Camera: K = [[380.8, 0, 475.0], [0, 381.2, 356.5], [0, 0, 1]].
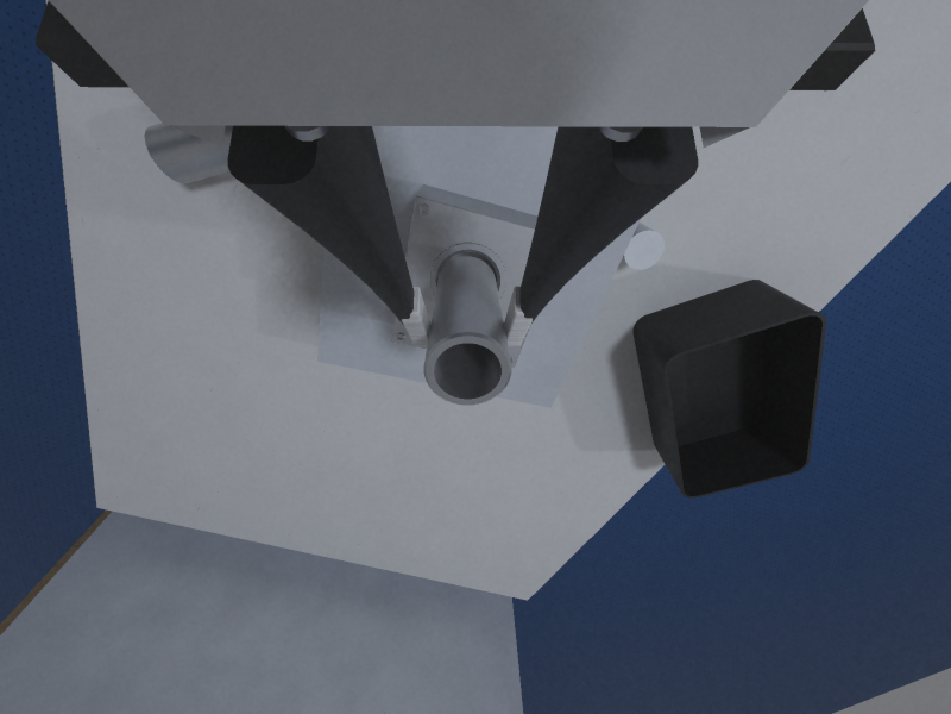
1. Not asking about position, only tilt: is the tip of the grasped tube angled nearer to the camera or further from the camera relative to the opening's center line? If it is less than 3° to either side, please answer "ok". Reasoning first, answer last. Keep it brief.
Tip at (467, 284)
50 mm back along its center line: (467, 326)
If it were straight, that would be at (467, 326)
The difference has a component of 0.0 px nearer to the camera
At about 2.0 px/mm, that's 0.0 / 2.0 = 0.0 mm
Its back end leans asin(0.0 / 50) = 0° that way
=> ok
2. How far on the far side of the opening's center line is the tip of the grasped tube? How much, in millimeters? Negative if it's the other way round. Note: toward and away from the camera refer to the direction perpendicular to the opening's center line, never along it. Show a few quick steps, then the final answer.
Tip at (467, 284), opening at (468, 281)
Gap along the axis ≈ 6.4 mm
Pushed straight in, it lands at (467, 280)
Its miss has a component of 1.1 px nearer to the camera
Scale that way ≈ 1.67 px/mm
Offset = 1.1 / 1.67 = 0.7 mm
=> -0.7
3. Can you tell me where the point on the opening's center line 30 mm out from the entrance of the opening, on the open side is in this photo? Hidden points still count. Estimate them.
(468, 303)
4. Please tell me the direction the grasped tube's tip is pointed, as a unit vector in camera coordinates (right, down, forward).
[-0.02, -0.53, 0.85]
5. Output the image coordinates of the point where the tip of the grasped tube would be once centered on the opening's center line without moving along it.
(468, 286)
